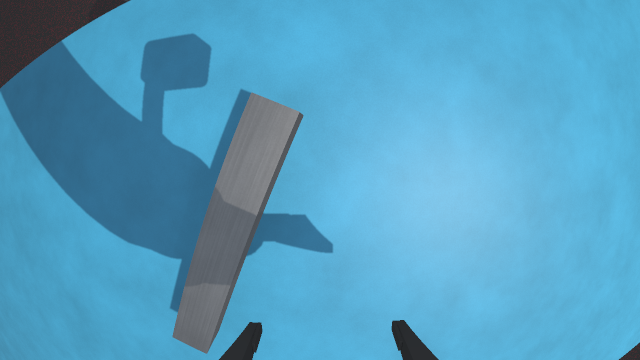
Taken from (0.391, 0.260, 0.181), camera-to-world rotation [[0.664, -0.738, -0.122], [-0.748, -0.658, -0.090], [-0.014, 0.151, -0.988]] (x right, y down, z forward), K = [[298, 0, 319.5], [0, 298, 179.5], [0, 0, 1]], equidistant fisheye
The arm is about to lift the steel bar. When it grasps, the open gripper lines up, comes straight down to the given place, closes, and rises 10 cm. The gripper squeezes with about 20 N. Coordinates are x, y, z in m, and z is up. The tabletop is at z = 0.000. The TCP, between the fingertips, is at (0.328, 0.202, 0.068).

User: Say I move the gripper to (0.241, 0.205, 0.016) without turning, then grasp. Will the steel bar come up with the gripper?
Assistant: No.

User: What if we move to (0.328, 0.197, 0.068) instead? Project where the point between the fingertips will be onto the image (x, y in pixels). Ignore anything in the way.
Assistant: (335, 333)

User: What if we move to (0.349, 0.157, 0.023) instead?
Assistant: (401, 300)

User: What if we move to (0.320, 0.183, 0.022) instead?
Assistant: (341, 307)

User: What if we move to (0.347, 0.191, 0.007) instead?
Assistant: (359, 260)

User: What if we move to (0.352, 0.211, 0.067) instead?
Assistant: (349, 282)

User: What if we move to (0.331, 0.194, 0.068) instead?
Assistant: (345, 333)

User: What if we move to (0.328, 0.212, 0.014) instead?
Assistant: (314, 266)
